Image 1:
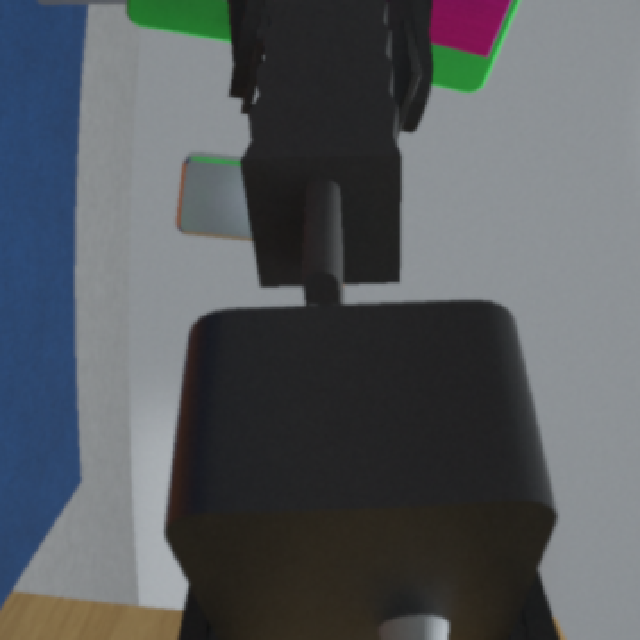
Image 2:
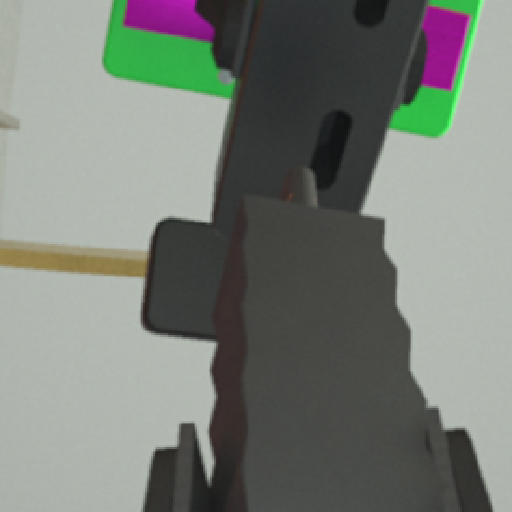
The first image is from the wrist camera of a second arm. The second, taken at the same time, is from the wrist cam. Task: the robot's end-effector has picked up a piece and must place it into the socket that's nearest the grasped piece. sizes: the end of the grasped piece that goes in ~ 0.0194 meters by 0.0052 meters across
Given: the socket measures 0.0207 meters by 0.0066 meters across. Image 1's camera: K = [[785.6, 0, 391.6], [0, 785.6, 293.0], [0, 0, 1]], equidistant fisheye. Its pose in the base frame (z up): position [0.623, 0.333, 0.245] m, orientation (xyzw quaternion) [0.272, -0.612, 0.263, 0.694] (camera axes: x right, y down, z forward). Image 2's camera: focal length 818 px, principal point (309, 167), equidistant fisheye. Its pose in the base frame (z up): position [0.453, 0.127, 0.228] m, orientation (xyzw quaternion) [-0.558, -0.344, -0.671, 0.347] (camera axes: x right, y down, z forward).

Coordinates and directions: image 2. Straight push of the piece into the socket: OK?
Not yet. Move the piece 8.9 mm right and 2.4 mm to the far side. Then slide it straight in.
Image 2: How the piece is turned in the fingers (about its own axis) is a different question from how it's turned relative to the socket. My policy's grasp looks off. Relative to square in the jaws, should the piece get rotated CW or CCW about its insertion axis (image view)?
CCW
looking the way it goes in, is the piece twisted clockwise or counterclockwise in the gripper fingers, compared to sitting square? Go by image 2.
clockwise
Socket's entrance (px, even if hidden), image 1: (398, 452)
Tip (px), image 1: (323, 317)
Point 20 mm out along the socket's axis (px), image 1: (389, 333)
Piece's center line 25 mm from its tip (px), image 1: (325, 204)
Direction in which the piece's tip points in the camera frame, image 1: [0.05, 0.72, -0.69]
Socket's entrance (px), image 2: (329, 151)
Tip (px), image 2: (290, 205)
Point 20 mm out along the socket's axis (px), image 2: (336, 202)
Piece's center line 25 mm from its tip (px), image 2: (297, 290)
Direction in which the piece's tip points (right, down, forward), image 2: [-0.06, -0.53, 0.84]
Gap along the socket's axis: 23.2 mm
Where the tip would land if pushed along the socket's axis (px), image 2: (287, 145)
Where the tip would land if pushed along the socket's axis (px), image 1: (325, 453)
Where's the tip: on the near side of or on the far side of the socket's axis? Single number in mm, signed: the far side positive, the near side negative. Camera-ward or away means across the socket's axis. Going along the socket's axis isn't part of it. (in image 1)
-0.6
